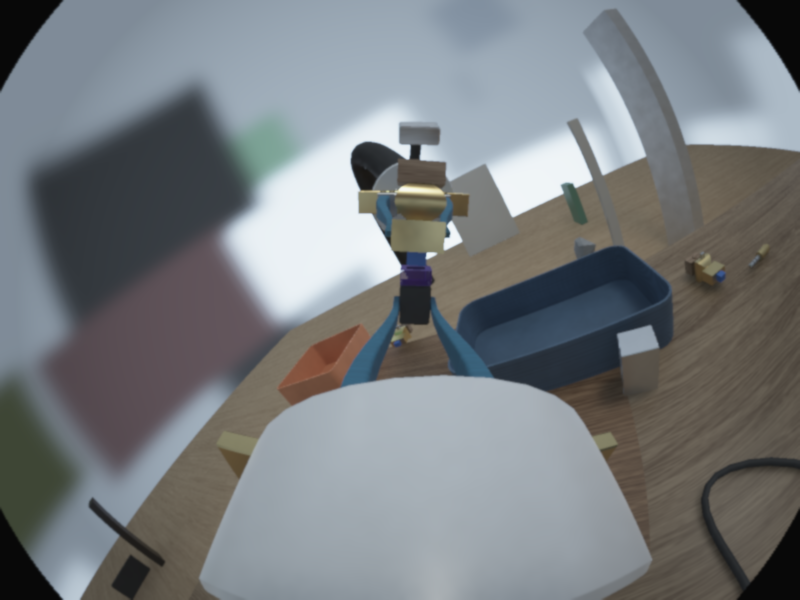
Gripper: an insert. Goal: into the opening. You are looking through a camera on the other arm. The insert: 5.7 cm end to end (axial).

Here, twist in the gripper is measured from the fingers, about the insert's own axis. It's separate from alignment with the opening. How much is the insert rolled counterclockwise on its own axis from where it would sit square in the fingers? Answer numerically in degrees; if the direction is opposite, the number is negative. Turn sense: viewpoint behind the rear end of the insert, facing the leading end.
0.0
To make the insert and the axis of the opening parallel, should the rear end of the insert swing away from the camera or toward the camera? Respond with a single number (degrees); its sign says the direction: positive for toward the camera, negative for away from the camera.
2.8
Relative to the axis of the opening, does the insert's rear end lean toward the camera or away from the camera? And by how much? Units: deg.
2.8° away
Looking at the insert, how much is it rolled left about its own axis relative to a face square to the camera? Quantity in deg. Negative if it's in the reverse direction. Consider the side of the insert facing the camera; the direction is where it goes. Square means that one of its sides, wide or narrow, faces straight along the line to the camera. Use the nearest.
-2.5
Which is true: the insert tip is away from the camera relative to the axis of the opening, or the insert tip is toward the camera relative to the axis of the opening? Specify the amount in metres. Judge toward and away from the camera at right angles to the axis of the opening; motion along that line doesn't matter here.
Can't tell exactly from this view: probably between 0.0070 m toward and 0.0050 m away. I'd look again from closer, or from another side.
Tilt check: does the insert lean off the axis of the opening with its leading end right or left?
left
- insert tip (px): (416, 264)
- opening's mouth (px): (415, 267)
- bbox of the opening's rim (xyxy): [406, 266, 425, 269]
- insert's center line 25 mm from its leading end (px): (418, 220)
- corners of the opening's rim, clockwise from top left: (406, 266), (424, 266), (425, 269), (406, 269)
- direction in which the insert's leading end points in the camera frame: [-0.05, 0.96, 0.27]
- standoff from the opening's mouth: 0.0028 m
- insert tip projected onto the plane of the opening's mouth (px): (415, 269)
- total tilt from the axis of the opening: 3.3°
